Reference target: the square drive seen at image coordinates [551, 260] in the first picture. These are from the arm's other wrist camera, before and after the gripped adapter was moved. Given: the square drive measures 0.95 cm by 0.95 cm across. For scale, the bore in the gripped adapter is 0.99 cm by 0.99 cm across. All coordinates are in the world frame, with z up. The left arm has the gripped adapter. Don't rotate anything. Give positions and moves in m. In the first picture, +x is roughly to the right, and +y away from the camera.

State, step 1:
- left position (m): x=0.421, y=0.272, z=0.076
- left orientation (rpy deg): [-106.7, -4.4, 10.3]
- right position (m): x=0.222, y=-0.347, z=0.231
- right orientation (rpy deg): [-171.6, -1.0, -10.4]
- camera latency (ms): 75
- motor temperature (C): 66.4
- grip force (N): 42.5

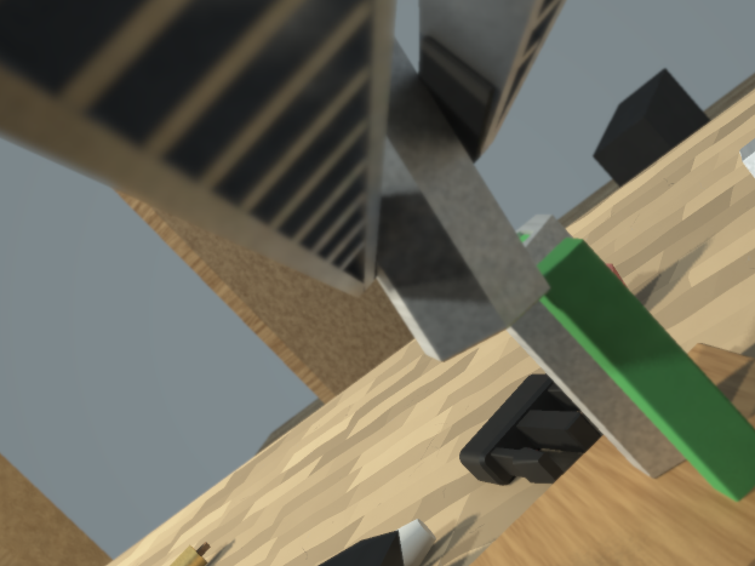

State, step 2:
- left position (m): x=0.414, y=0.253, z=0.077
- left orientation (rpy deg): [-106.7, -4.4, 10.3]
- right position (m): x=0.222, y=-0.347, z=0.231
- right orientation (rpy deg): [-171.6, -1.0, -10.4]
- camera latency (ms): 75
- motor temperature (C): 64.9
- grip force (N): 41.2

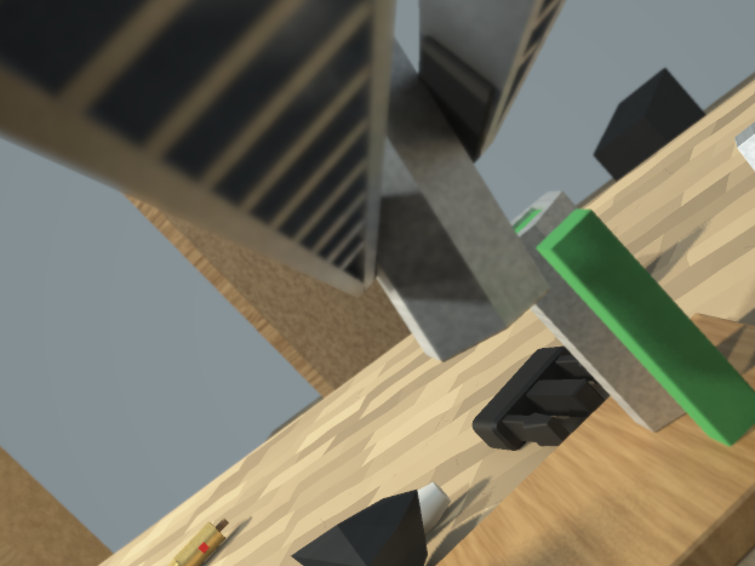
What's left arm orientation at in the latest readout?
[-106.7, -4.4, 10.3]
